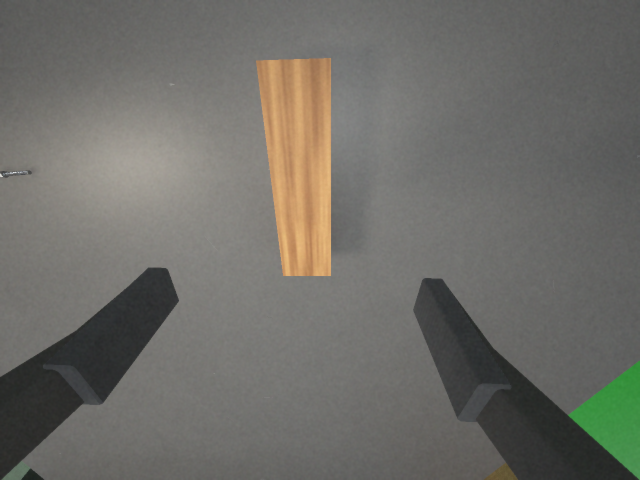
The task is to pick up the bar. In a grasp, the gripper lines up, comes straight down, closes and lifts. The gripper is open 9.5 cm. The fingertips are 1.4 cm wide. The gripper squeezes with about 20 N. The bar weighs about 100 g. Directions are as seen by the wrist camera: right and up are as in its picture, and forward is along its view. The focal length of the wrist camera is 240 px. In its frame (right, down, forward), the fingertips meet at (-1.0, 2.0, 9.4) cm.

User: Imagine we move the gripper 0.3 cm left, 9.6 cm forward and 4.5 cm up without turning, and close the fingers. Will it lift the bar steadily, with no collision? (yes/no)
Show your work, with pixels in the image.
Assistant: Open fingertips: (244, 205) and (364, 209)
Their height above the table: 0.8 cm
Way in: clear.
The fingers overlap it by 2.3 cm from their tips.
Width at the pads: 3.9 cm
Once gripped, the pads press on it head-on.
Weight: about 100 g
Center of mass: (303, 184), 2.0 cm horizontally from the middle of where it's gripped
The pads can hold that.
Answer: yes

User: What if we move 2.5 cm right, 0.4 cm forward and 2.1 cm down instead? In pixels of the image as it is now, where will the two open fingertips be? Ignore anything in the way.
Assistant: (241, 334) and (475, 344)

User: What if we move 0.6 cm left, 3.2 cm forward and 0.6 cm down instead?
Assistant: (200, 284) and (381, 291)
